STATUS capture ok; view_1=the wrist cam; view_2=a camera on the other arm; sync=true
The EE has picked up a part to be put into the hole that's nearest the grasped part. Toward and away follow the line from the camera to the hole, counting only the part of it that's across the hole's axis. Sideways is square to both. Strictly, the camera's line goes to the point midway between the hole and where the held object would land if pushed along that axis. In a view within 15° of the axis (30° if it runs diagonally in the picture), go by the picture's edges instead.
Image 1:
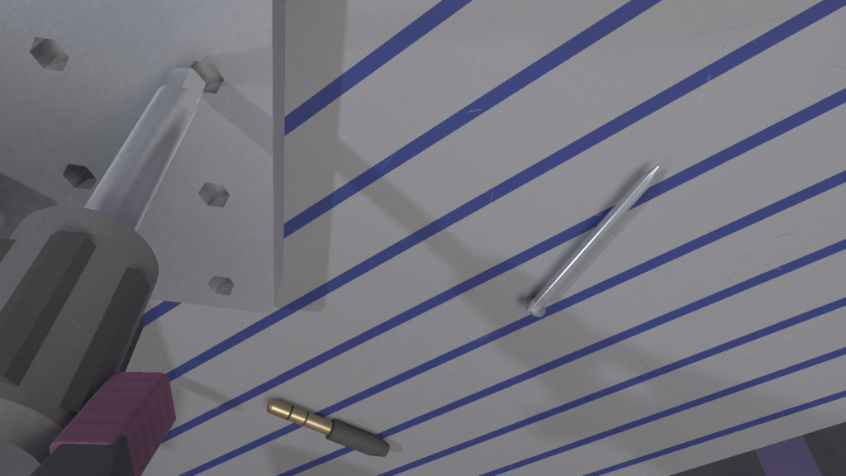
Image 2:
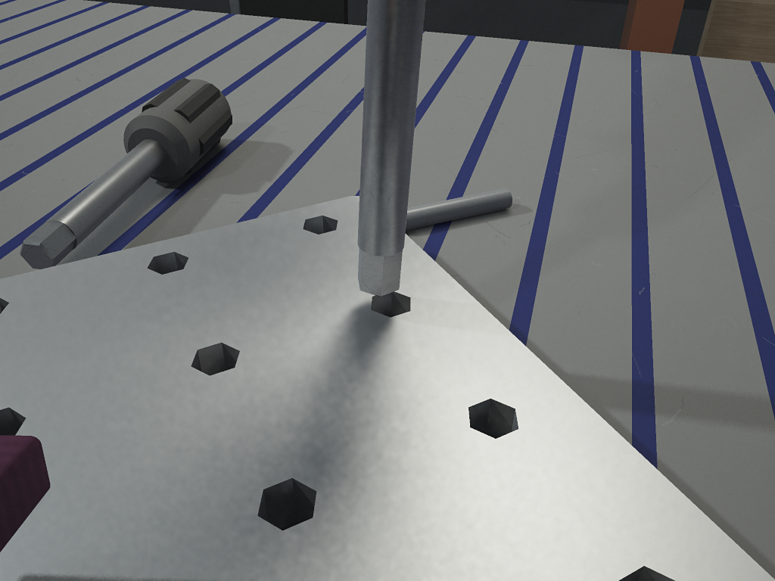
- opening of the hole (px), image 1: (205, 77)
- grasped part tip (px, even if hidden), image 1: (187, 82)
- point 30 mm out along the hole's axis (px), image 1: (164, 140)
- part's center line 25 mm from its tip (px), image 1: (157, 136)
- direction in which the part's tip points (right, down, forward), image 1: [-0.03, -0.65, 0.76]
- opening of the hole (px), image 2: (391, 303)
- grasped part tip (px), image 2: (378, 285)
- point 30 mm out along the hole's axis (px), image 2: (393, 175)
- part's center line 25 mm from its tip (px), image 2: (385, 174)
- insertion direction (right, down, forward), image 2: [-0.01, 0.81, 0.59]
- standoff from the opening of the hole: 5 mm
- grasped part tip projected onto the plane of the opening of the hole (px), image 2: (378, 305)
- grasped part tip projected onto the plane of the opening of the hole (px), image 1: (193, 73)
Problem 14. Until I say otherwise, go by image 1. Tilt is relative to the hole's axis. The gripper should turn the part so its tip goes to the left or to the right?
So the tip goes to the right.
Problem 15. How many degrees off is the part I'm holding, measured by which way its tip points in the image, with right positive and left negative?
-3°
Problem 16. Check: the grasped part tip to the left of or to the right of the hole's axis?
left
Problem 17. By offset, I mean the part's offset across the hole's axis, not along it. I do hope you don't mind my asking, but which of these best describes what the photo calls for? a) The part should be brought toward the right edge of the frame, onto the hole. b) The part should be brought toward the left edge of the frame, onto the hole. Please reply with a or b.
a
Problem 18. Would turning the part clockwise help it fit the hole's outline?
Yes.
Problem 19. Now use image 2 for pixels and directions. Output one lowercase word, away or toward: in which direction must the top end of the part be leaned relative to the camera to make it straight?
toward
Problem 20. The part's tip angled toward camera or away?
toward
